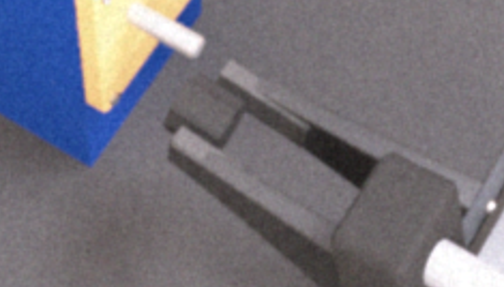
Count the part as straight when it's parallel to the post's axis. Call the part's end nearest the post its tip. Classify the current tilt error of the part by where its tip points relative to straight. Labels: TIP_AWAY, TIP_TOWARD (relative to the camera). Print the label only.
TIP_TOWARD
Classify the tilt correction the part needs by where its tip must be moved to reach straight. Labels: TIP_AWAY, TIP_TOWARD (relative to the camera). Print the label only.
TIP_AWAY
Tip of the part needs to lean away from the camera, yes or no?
Yes
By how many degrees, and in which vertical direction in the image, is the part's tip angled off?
4° up
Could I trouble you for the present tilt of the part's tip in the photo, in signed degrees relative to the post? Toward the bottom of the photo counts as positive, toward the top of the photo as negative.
-4°
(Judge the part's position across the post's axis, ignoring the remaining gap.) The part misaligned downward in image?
Yes
